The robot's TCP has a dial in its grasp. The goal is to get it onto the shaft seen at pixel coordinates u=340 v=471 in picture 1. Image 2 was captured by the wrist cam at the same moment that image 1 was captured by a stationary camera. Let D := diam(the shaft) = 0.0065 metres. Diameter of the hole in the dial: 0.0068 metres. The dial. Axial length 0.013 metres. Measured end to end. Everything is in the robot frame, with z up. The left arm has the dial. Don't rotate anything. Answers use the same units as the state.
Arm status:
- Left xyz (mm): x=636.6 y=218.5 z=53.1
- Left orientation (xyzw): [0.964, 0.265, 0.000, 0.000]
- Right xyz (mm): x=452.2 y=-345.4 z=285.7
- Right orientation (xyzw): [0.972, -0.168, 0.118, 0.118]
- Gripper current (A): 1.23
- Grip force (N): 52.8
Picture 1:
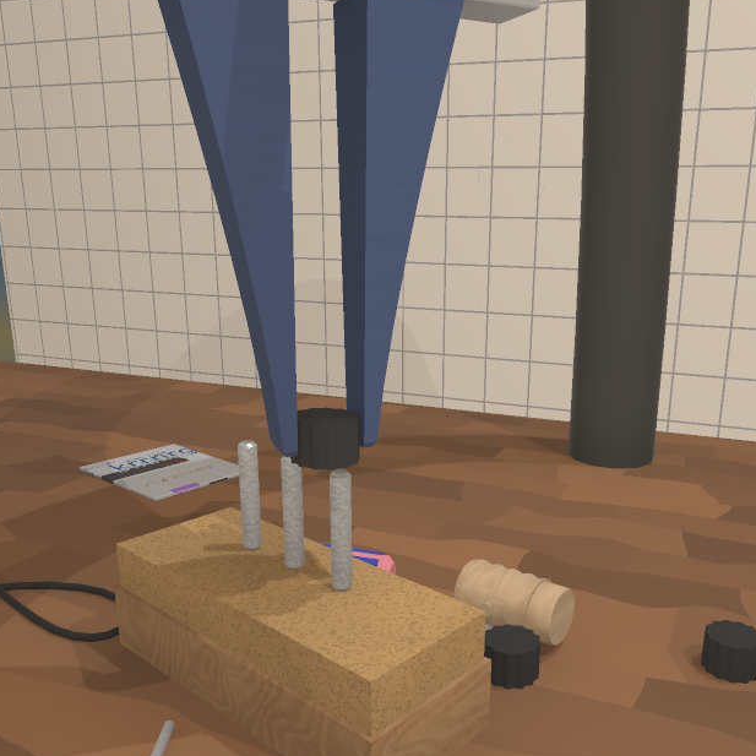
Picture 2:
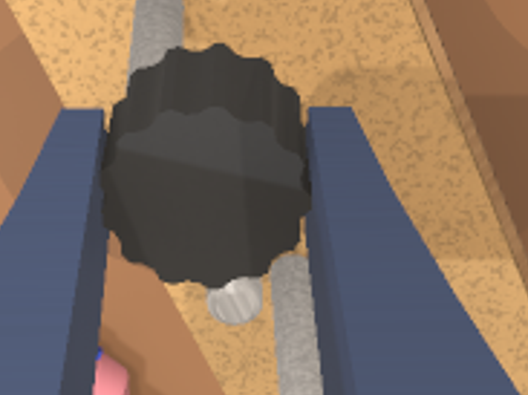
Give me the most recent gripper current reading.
1.23 A
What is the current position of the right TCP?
x=452.2 y=-345.4 z=285.7
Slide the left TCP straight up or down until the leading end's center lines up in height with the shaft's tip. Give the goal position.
x=636.6 y=218.5 z=47.0
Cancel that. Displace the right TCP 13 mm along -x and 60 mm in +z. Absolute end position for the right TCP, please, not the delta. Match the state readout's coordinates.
x=439.2 y=-345.4 z=345.7
